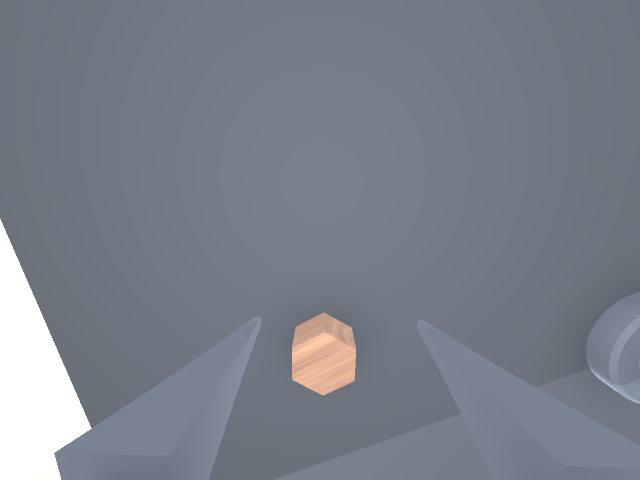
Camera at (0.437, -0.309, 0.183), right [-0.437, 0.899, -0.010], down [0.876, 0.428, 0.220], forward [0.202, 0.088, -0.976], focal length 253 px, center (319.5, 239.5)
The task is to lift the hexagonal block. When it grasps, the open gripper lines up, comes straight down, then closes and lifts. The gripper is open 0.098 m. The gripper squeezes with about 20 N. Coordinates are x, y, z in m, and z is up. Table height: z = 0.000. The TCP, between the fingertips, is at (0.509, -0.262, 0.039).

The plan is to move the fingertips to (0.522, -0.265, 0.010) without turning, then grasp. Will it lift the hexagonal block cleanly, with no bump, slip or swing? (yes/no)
no

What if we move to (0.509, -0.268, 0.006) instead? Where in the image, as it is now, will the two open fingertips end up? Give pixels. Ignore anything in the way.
(264, 294) and (394, 297)

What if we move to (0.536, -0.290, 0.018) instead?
(218, 320) and (353, 323)

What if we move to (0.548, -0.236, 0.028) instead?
(278, 370) and (415, 374)
